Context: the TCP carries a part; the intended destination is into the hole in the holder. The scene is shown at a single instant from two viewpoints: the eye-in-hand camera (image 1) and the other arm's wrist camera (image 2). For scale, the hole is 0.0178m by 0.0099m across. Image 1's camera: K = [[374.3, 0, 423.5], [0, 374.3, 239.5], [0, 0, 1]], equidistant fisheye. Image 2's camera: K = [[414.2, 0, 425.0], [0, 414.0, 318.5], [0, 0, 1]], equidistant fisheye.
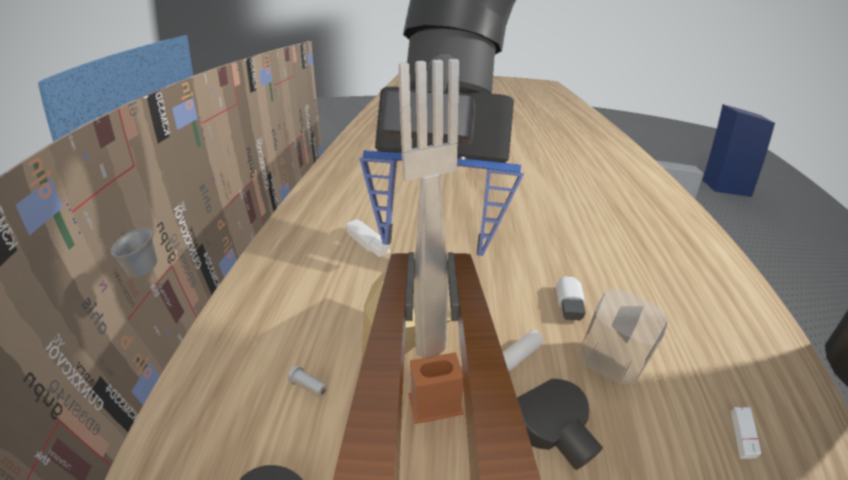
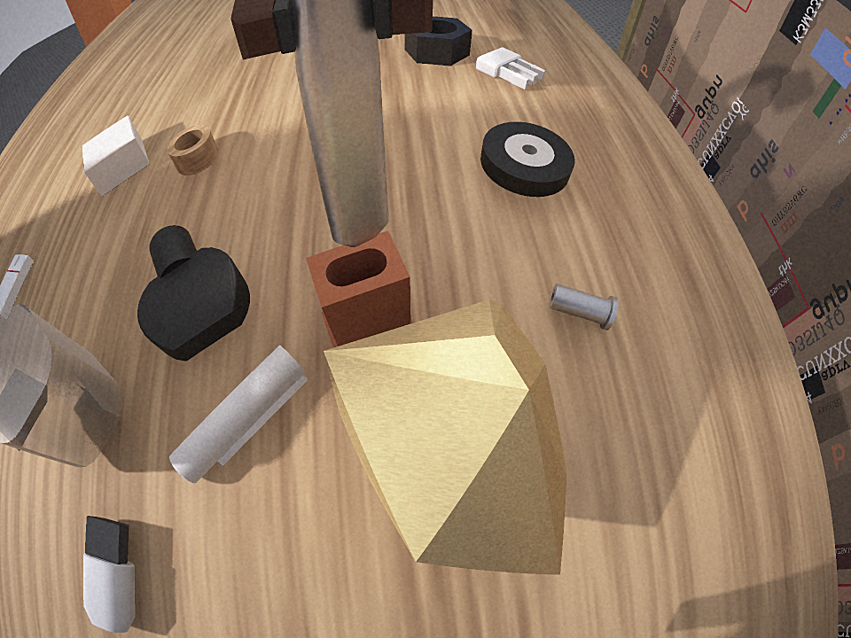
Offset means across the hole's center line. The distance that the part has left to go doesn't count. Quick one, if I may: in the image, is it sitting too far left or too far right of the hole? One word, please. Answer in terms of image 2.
right
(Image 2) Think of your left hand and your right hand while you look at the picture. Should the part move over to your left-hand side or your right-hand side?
It should move over to the left-hand side.
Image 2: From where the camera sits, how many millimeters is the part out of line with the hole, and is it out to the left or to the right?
3.0 mm, to the right
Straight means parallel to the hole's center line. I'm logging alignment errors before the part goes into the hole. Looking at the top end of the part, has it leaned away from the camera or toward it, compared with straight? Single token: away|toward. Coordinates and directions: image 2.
away
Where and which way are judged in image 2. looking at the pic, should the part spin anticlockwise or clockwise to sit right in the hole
clockwise
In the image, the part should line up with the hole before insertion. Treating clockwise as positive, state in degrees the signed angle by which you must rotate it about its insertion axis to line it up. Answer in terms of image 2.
+11°
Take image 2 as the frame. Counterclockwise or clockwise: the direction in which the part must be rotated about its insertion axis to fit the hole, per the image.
clockwise
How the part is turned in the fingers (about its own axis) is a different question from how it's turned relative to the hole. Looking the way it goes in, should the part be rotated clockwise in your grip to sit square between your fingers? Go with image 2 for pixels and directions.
Yes
